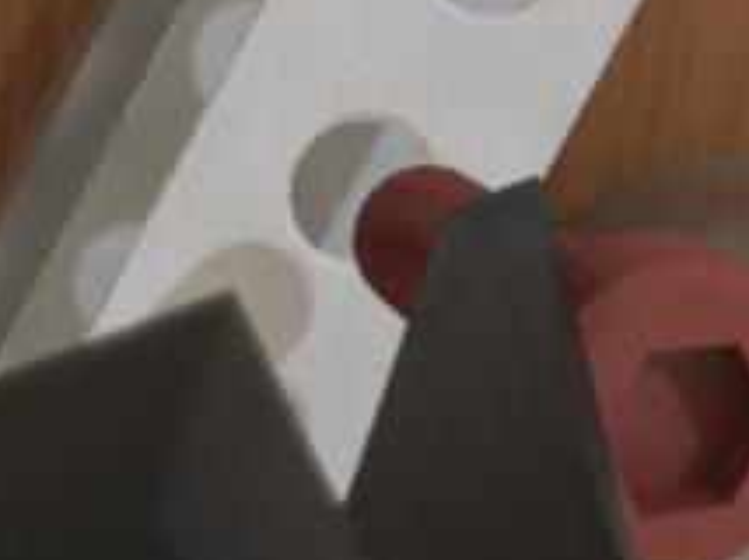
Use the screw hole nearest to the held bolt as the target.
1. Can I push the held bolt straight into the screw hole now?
Yes. It's lined up and straight, so slide it straight in.
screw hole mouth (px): (363, 193)
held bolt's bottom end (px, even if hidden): (421, 236)
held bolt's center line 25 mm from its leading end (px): (504, 296)
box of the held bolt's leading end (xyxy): [355, 168, 486, 303]
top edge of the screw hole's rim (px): (361, 121)
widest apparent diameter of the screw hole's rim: 146 px
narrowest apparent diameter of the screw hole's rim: 137 px
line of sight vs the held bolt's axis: 22°
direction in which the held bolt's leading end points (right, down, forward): [-0.34, -0.27, 0.90]
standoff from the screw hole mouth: 22.4 mm
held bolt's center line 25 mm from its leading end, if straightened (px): (504, 296)
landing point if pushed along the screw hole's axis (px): (363, 193)
